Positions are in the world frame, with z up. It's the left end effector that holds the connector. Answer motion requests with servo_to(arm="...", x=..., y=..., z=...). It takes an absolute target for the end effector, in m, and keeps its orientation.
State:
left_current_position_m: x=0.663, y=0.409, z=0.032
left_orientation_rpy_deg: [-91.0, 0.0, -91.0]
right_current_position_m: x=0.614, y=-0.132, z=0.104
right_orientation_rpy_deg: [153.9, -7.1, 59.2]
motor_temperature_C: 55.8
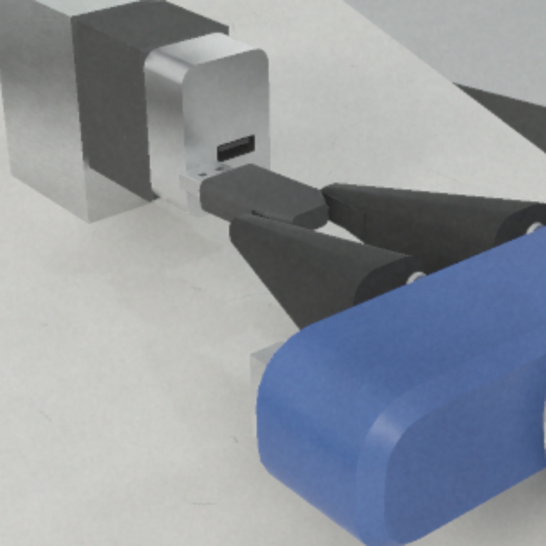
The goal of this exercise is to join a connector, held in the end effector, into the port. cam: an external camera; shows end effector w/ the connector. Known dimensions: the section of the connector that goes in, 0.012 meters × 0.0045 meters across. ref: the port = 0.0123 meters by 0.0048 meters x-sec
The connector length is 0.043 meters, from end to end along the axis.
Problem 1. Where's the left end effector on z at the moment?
0.032 m
